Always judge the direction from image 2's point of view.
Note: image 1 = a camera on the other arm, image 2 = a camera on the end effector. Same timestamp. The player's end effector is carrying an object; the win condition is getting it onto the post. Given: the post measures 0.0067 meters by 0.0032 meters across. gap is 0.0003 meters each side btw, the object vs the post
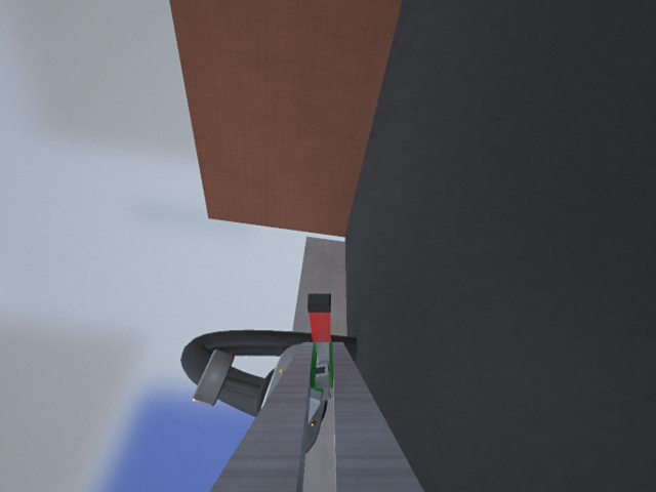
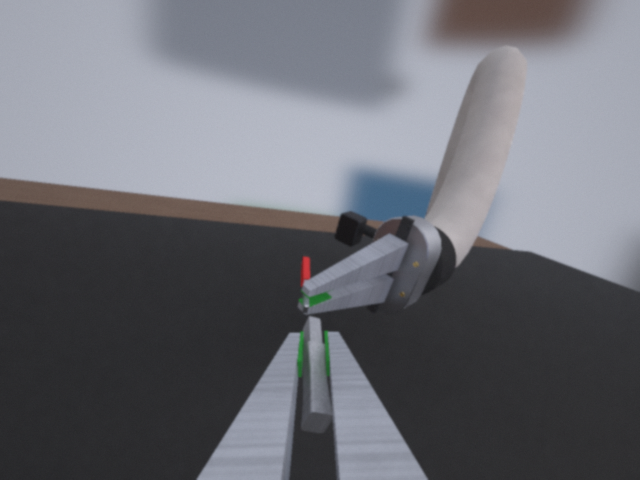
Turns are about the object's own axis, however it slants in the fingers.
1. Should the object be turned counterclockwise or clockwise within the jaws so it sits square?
counterclockwise
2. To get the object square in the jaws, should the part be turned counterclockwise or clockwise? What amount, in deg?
23° counterclockwise
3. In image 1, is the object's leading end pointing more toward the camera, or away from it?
toward
